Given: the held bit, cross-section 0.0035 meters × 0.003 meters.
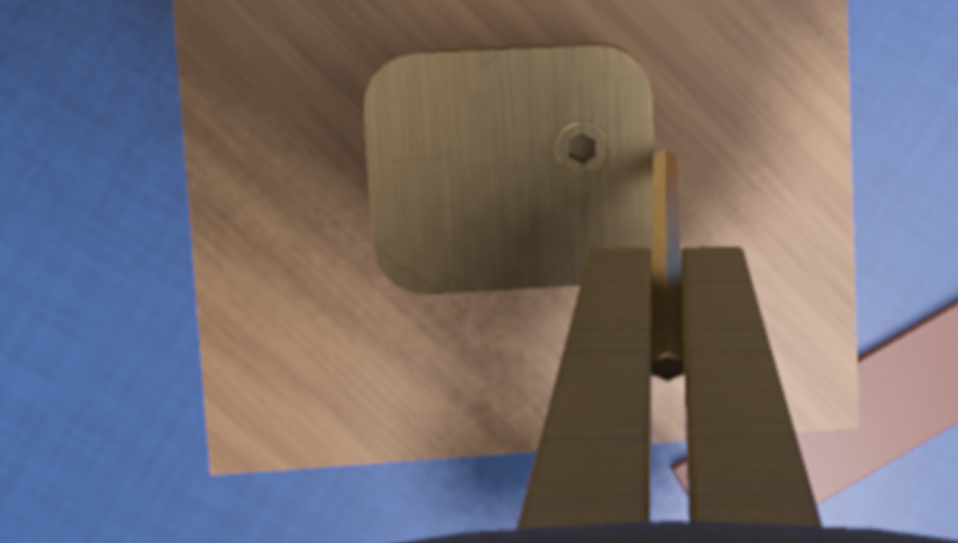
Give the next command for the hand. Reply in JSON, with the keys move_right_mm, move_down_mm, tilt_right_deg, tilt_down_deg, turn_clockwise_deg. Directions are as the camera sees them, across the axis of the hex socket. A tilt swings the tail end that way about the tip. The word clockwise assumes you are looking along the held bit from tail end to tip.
{"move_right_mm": -10.8, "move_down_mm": -1.6, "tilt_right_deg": 3, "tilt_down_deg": -20, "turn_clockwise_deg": -1}
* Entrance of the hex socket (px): (582, 148)
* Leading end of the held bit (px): (665, 160)
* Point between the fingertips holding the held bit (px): (666, 263)
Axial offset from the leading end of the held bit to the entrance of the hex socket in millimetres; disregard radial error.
Unclear when looking along the axis: roughly 0 to 4 mm. A look from the side would help.
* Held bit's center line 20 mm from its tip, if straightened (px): (678, 191)
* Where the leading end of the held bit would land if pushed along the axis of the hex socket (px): (664, 159)
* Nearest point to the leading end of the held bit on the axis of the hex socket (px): (581, 149)
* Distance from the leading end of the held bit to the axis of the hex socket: 10.9 mm
